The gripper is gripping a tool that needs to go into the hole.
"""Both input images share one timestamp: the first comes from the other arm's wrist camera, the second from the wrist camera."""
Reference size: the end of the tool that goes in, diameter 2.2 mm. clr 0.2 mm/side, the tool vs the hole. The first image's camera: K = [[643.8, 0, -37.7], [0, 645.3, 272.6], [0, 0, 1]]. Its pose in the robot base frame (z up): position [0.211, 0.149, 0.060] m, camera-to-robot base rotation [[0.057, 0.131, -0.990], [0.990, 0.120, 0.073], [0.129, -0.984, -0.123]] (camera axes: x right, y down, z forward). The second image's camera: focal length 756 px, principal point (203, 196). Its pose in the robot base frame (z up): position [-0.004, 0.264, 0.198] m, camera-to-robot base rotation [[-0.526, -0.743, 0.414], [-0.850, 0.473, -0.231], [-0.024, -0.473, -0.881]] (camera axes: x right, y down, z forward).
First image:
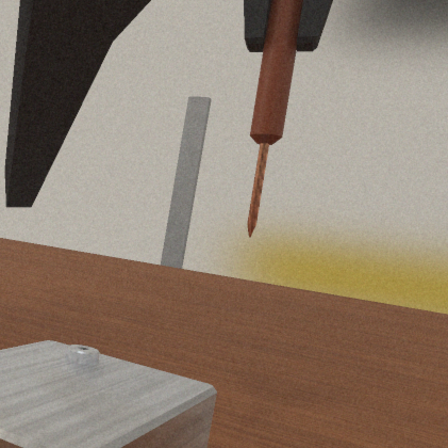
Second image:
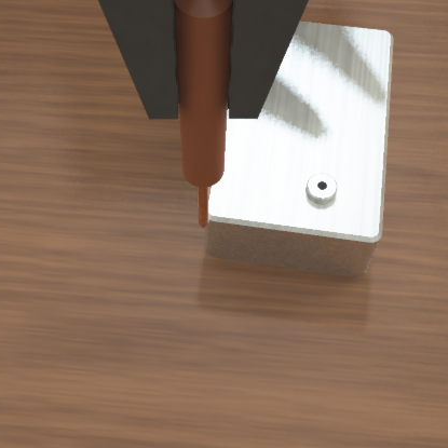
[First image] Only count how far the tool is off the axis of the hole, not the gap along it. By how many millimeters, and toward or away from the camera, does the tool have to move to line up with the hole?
21 mm toward the camera.
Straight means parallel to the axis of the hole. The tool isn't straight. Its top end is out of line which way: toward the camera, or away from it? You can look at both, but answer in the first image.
away
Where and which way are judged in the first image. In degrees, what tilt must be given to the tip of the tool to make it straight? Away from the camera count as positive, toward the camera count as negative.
+2°
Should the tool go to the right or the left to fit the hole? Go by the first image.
It should go to the left.
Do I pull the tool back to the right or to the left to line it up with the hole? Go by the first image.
left
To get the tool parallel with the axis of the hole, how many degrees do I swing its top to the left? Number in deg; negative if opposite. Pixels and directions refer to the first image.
-1
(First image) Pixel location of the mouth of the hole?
(83, 348)
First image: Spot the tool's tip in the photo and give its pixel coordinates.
(249, 237)
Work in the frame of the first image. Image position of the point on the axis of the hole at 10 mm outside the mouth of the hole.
(89, 307)
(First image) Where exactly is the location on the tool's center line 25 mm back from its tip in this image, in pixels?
(265, 136)
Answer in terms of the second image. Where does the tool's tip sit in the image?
(203, 227)
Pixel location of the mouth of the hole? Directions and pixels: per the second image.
(322, 185)
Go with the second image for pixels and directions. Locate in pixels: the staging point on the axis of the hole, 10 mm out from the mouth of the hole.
(326, 165)
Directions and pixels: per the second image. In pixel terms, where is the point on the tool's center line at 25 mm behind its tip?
(203, 168)
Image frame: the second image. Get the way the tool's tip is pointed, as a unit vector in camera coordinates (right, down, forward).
[0.00, 0.45, 0.89]
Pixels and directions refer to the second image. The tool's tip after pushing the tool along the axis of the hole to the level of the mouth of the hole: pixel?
(206, 284)
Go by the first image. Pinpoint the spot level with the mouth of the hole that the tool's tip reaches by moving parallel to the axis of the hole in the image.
(227, 358)
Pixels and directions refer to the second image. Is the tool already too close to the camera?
Yes
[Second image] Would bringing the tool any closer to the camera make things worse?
Yes
